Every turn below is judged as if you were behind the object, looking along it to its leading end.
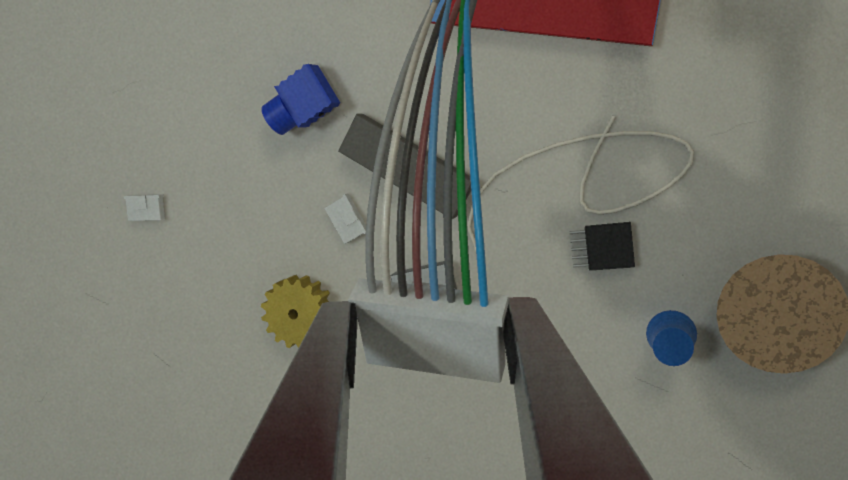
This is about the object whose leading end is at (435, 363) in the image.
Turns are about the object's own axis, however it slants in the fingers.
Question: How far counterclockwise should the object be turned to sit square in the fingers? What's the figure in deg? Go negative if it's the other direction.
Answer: 17
